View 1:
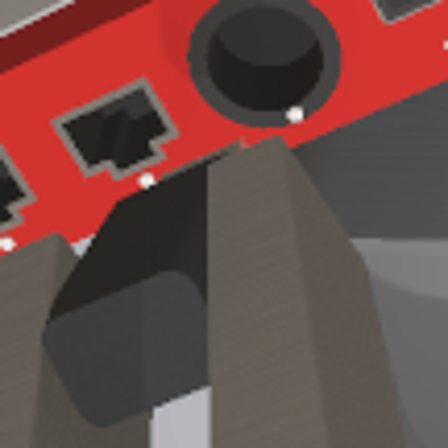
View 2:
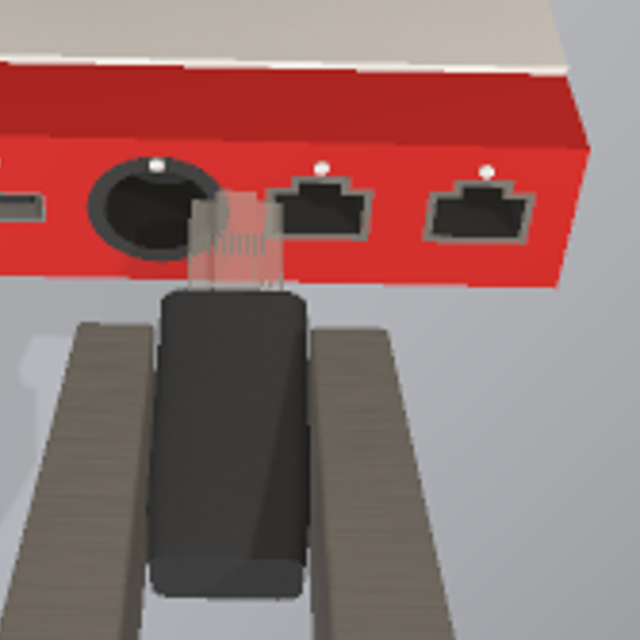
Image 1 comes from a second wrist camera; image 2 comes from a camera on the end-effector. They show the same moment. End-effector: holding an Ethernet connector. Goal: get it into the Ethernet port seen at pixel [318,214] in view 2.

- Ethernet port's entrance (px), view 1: (115, 128)
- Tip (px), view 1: (215, 178)
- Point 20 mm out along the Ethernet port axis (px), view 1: (92, 206)
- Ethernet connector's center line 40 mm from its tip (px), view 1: (151, 317)
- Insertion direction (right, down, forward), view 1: [0.09, -0.33, 0.94]
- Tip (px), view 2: (236, 215)
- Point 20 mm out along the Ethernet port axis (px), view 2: (323, 322)
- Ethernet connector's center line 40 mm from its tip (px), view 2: (228, 515)
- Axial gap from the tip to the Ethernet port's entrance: 9.3 mm
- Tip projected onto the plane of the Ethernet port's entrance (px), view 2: (237, 168)
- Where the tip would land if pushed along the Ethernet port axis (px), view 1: (219, 143)
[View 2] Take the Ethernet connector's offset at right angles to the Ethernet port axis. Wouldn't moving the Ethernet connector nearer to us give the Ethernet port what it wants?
No
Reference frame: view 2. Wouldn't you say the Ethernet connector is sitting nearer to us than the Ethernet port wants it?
Yes
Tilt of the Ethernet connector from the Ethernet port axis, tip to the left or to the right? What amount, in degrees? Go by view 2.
Right, 1°
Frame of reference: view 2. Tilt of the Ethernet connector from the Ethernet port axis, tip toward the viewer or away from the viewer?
Toward
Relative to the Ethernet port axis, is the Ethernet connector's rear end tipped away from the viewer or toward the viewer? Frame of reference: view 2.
Away
